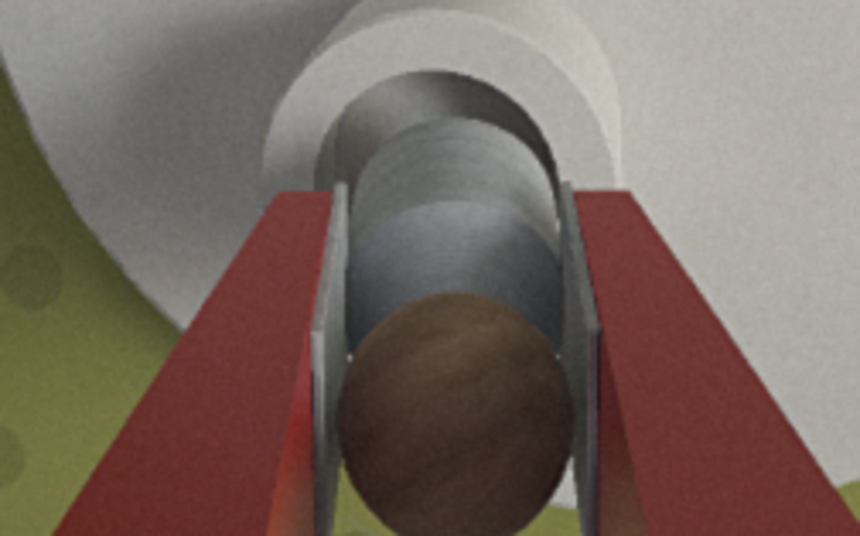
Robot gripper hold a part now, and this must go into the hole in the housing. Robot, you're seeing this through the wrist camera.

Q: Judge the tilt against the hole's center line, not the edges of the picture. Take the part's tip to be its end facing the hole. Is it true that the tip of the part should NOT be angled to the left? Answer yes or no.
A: yes
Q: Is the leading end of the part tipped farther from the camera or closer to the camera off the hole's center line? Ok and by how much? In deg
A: Closer, 4°
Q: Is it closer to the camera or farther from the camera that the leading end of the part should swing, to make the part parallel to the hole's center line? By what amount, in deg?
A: Farther, 4°
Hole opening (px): [435, 193]
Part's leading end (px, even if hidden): [453, 210]
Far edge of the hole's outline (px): [396, 306]
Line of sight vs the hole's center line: 20°
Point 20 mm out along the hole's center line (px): [392, 309]
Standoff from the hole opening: 1.2 mm
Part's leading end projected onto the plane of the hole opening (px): [455, 204]
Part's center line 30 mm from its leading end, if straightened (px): [385, 419]
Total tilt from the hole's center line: 9°
